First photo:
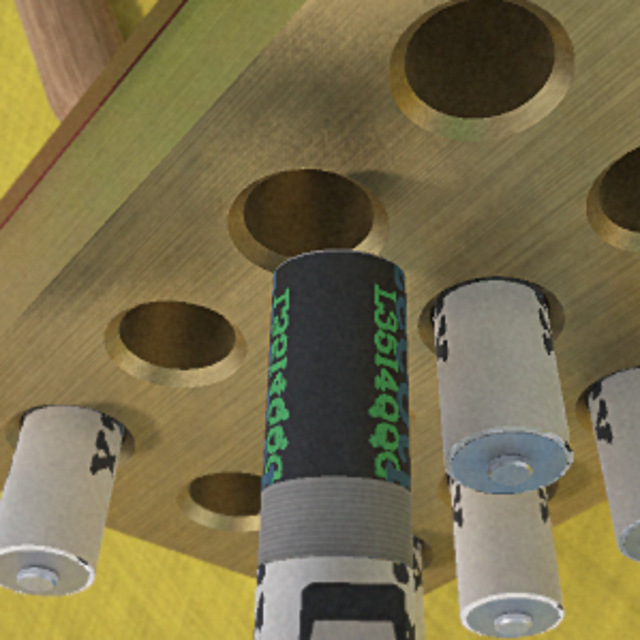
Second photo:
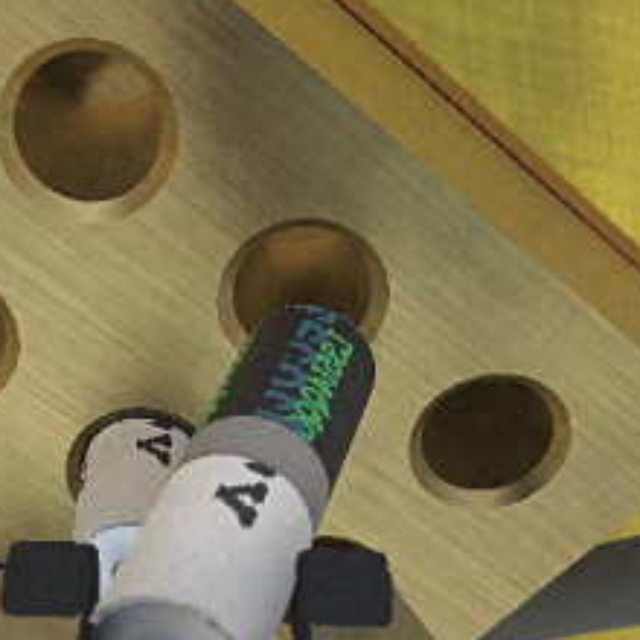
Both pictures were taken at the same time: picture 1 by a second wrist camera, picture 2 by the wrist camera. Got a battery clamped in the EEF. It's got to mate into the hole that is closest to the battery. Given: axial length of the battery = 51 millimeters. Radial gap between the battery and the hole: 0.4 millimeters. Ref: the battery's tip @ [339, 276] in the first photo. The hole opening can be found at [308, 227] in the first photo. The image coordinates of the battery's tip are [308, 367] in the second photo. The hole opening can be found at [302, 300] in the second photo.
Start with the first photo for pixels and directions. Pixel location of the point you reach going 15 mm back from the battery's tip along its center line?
[337, 414]
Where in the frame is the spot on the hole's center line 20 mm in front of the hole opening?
[301, 375]
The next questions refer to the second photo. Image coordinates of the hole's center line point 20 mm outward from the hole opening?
[310, 396]
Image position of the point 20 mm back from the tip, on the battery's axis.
[261, 467]
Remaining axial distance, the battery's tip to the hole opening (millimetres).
8 mm
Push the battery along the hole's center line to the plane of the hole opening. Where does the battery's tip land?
[305, 331]
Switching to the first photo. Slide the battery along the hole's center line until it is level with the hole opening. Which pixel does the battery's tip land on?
[340, 223]
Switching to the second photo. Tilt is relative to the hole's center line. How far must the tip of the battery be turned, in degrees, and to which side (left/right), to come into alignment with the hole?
15 degrees, left
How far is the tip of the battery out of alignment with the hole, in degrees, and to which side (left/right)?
15 degrees, right
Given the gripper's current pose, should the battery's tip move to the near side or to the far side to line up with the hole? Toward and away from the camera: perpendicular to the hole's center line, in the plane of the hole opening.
near side
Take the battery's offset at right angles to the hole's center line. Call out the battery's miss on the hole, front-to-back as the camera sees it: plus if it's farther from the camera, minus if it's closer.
+4 mm
